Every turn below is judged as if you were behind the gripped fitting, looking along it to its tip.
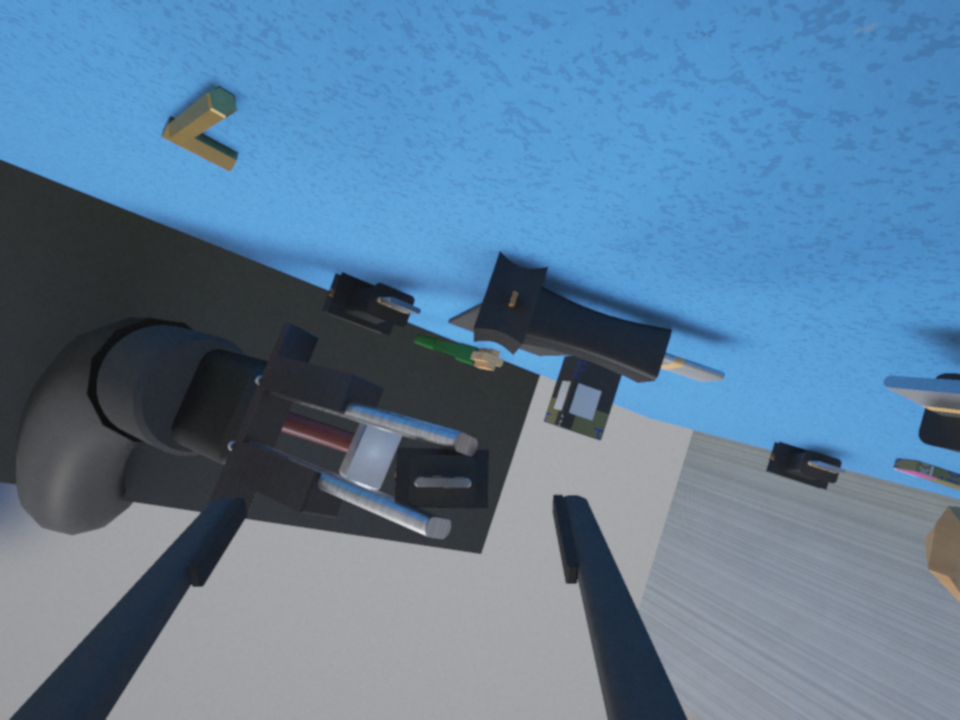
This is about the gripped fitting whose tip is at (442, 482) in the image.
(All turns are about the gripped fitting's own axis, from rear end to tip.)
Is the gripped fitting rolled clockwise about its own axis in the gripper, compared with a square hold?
Yes
